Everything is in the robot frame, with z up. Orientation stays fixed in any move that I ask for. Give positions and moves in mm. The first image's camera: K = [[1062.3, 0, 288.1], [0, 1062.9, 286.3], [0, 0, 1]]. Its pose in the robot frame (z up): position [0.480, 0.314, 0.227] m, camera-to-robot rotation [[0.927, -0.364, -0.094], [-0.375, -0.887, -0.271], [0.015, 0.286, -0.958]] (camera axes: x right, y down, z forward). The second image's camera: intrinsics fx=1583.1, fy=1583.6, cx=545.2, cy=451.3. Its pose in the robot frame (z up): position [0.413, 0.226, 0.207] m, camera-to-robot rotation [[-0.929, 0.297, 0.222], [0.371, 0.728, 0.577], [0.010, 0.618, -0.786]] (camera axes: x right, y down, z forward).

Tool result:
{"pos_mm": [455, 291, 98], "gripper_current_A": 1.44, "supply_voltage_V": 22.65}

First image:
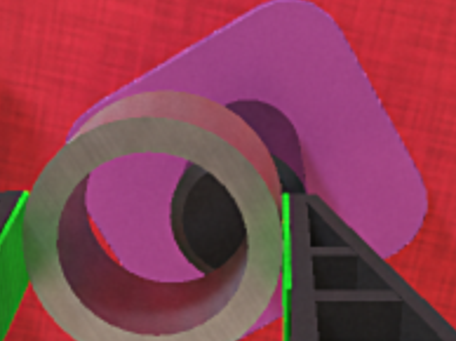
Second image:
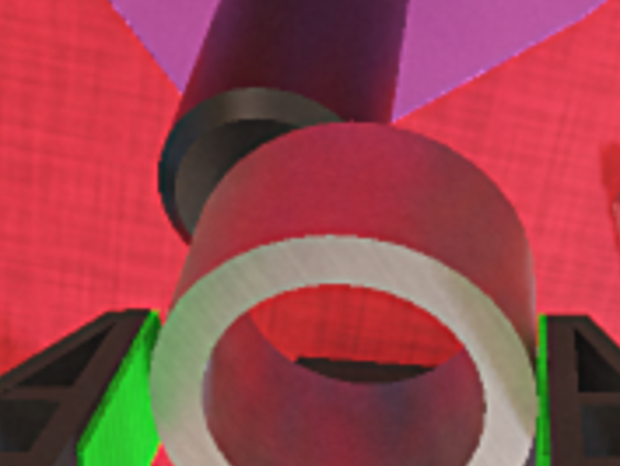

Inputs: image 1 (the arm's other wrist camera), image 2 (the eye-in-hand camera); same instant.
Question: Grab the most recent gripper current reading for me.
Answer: 1.44 A
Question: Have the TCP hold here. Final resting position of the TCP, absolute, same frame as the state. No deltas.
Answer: [455, 291, 98]
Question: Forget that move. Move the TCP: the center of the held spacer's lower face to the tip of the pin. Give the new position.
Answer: [462, 284, 91]
